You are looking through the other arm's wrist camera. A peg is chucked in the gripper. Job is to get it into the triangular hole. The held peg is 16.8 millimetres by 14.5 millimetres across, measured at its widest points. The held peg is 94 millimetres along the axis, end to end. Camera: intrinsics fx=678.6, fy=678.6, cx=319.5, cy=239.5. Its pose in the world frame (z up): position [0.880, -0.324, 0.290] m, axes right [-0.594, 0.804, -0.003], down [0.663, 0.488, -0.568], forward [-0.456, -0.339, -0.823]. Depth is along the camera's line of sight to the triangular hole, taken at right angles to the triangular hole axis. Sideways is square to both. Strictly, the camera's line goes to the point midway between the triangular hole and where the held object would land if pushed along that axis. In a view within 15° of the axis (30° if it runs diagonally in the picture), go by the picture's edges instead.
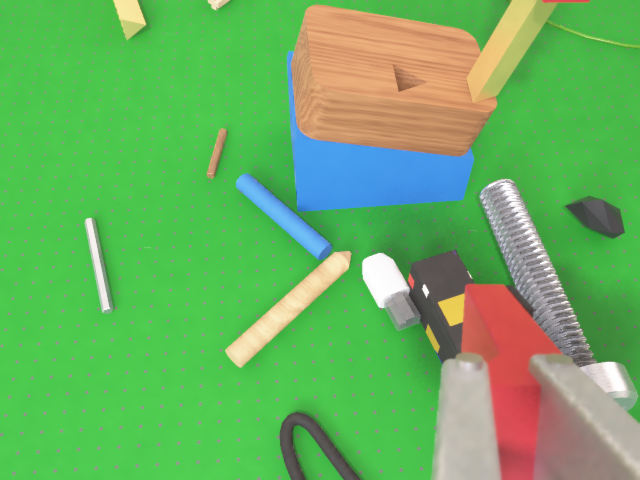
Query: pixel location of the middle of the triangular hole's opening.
(406, 79)

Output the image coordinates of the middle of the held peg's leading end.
(479, 92)

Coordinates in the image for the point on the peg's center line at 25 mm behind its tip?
(504, 51)

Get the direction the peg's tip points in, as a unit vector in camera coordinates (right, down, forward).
[-0.26, 0.55, 0.79]

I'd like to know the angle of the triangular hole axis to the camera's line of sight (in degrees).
54

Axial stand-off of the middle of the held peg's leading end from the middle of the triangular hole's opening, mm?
1.6 mm

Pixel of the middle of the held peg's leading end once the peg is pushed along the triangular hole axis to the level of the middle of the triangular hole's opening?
(477, 94)

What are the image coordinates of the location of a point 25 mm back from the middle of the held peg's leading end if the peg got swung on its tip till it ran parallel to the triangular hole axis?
(503, 50)

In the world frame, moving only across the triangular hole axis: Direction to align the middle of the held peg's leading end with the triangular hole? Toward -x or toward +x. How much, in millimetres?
20.2 mm +x

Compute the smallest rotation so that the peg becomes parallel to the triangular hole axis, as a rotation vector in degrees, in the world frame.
[1, -1, 0]

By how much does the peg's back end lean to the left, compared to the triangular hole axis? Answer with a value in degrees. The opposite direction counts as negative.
-1

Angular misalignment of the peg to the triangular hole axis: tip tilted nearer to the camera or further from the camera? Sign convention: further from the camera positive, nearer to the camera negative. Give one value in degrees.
1

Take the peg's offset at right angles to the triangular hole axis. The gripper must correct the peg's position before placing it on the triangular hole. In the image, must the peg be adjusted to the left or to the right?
To the left

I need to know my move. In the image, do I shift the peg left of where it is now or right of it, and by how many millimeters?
Left of it, 32.5 mm

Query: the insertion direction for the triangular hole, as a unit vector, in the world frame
[0.17, -0.19, -0.97]

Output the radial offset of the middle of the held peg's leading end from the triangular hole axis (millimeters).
35.6
